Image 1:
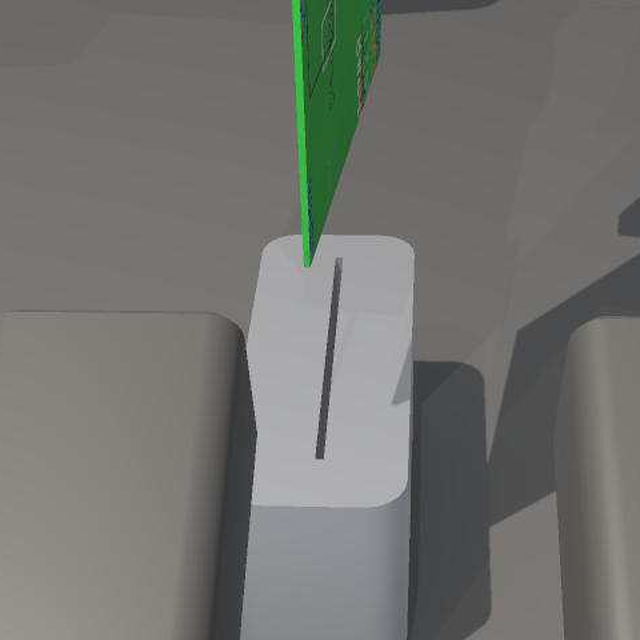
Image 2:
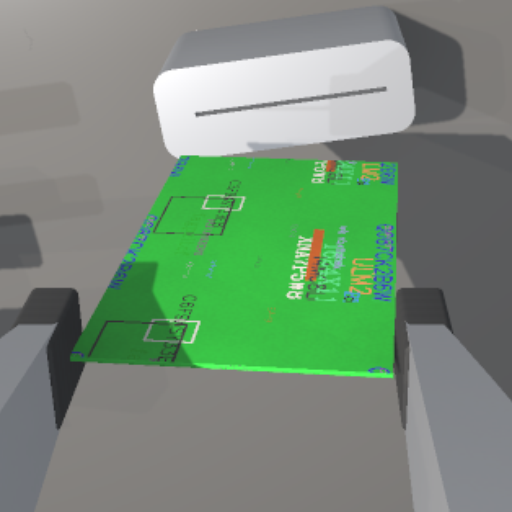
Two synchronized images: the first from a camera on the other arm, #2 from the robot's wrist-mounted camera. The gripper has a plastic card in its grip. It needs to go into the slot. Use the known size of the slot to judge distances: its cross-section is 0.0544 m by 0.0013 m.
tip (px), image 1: [345, 152]
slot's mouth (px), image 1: [330, 349]
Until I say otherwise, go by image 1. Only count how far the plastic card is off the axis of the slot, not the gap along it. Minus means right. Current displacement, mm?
-3.3 mm
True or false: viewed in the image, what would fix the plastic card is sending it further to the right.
False
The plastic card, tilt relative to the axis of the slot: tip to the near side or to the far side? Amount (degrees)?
5° to the far side
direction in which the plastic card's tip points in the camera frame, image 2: [0.09, -0.41, 0.91]
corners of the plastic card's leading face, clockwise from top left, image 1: [373, 59], [379, 59], [312, 262], [305, 261]
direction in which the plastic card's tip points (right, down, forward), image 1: [0.00, 0.66, 0.75]
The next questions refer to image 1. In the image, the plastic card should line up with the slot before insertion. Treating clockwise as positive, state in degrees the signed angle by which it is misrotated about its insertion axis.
+8°
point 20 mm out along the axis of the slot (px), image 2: [288, 126]
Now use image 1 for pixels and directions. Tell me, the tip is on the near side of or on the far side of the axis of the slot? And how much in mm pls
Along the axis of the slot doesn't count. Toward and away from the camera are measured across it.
0.4 mm to the near side
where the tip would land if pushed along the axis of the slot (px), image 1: [350, 350]
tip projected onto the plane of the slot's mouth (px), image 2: [291, 113]
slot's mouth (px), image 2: [290, 101]
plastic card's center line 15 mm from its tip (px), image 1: [344, 59]
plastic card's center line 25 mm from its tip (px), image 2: [275, 204]
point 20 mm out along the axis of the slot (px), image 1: [326, 244]
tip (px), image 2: [288, 160]
